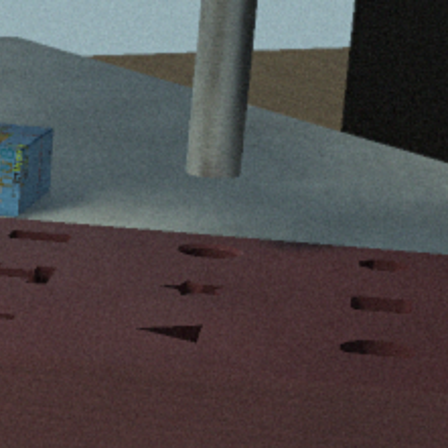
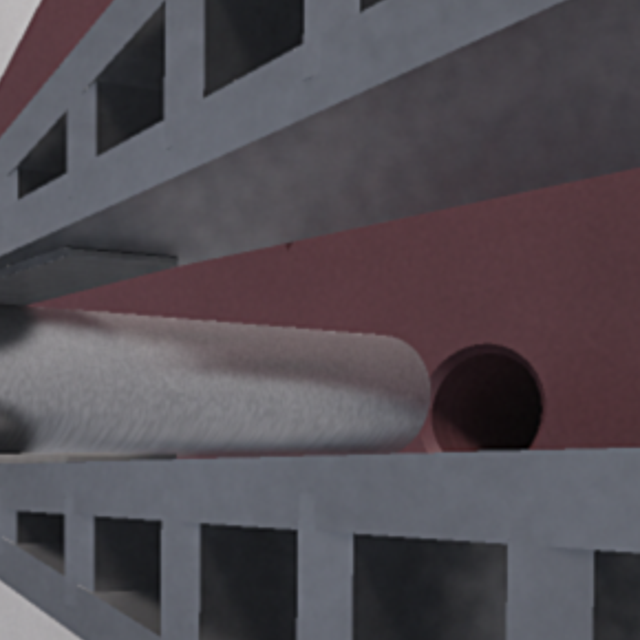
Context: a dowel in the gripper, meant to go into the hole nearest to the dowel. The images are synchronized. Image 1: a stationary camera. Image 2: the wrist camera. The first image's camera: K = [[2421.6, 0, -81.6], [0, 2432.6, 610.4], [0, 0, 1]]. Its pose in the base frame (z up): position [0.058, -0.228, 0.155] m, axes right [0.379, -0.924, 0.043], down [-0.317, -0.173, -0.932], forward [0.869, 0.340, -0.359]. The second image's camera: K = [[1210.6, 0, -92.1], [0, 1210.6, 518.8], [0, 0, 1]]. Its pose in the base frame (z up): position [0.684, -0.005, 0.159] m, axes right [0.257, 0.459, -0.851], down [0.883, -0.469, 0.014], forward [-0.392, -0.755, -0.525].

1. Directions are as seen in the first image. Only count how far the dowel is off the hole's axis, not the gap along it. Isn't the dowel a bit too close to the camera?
Yes
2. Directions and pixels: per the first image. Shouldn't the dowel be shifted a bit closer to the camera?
No
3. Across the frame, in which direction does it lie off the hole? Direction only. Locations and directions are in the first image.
left
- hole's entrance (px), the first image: [210, 250]
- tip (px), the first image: [212, 173]
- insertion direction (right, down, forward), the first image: [-0.04, 0.93, 0.36]
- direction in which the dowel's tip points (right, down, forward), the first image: [-0.05, 0.93, 0.35]
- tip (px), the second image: [376, 397]
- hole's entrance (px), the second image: [479, 412]
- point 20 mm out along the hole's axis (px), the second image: [369, 407]
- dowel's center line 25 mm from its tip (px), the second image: [213, 390]
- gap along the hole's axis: 19.2 mm
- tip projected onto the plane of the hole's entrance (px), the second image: [481, 403]
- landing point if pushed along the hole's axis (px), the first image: [206, 250]
